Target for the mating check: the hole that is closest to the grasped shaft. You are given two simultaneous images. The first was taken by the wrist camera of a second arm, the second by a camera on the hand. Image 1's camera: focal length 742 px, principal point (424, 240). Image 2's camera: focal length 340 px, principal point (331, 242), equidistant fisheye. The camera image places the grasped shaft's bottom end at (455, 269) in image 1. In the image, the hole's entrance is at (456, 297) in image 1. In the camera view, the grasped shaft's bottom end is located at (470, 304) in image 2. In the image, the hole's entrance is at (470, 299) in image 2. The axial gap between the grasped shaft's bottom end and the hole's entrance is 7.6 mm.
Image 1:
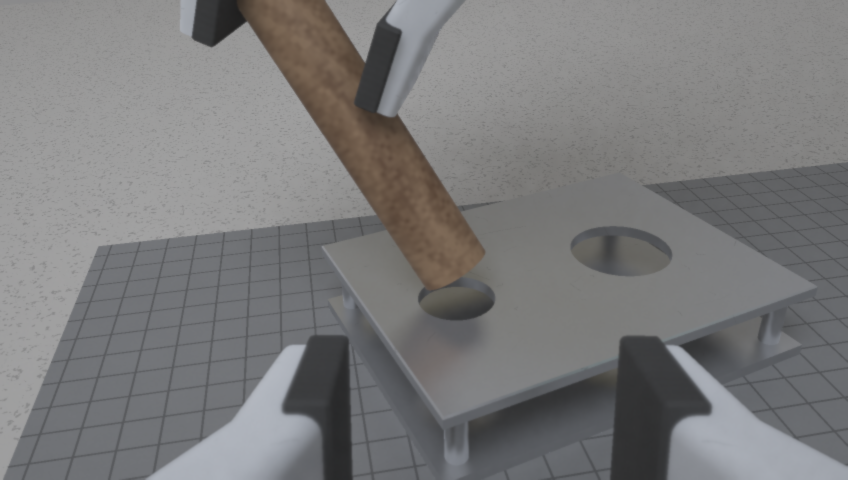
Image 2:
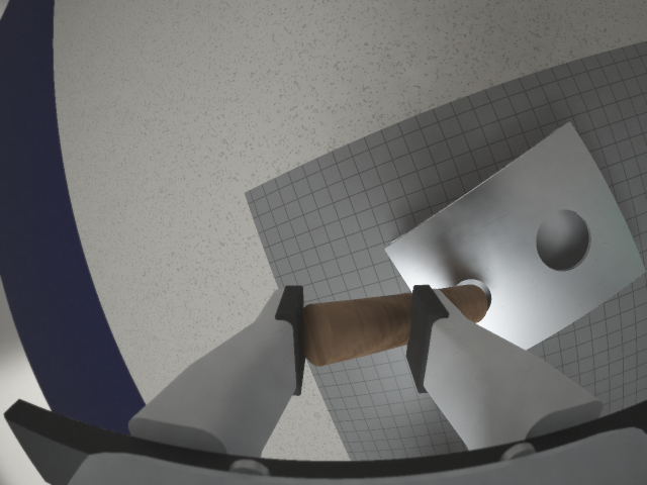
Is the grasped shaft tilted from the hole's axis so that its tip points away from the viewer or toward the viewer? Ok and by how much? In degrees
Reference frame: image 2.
14° away
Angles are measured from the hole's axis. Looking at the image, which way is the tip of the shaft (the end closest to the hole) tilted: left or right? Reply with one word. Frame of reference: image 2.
right
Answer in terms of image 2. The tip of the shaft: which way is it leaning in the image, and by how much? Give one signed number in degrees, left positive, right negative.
-31°
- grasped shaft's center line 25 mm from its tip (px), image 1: (396, 179)
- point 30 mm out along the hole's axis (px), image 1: (455, 183)
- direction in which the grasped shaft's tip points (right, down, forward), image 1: [0.54, 0.82, 0.21]
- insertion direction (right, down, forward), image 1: [0.03, 0.87, 0.49]
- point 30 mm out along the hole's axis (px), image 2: (472, 327)
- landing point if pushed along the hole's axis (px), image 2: (470, 298)
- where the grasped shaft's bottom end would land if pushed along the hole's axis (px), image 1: (455, 296)
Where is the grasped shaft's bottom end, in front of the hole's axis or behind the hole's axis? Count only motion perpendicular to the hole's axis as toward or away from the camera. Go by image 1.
behind
